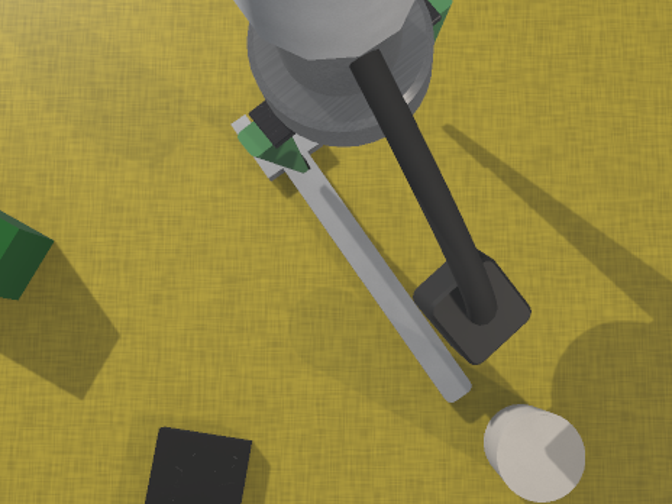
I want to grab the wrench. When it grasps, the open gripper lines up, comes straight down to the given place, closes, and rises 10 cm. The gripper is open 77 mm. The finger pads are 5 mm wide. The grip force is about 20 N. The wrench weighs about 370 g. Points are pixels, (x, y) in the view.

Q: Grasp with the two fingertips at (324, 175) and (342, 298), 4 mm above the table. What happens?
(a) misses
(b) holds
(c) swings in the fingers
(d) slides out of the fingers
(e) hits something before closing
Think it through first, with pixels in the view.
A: Way in: a finger hits the wrench at (321, 171).
Answer: e
